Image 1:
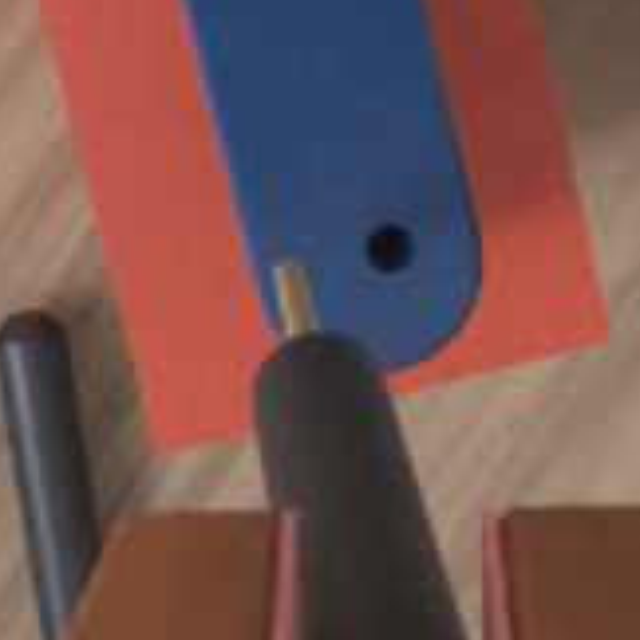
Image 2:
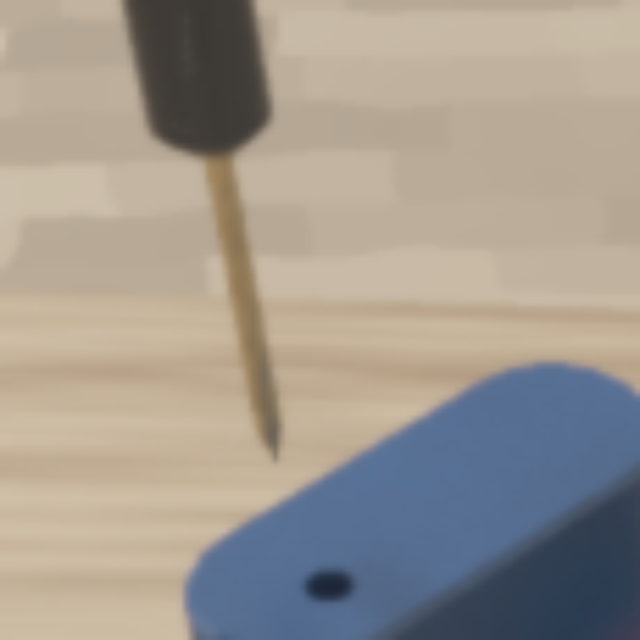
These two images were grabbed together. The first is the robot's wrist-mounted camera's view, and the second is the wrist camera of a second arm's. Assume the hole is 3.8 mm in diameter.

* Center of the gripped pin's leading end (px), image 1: [286, 261]
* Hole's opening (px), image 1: [390, 248]
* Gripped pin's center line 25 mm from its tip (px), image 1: [312, 367]
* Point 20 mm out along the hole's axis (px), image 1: [419, 311]
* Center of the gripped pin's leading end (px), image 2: [275, 460]
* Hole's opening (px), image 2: [329, 585]
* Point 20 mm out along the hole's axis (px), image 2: [305, 372]
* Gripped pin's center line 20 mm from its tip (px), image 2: [234, 243]
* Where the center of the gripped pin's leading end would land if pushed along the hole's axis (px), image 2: [283, 522]
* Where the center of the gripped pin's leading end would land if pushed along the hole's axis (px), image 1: [281, 243]
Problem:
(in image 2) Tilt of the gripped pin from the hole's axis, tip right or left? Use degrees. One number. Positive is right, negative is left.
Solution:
3
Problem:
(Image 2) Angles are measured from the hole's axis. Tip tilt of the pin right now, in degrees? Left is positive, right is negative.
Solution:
-3°
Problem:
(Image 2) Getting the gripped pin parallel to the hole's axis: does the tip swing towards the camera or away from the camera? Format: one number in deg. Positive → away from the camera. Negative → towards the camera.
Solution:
-1
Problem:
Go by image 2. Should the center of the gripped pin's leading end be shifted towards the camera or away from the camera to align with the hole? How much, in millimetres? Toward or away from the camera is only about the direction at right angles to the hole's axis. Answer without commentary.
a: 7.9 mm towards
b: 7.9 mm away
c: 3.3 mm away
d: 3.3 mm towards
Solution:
a
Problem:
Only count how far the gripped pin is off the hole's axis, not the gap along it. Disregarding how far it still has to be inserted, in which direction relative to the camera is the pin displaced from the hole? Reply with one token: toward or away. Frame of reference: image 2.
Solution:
away
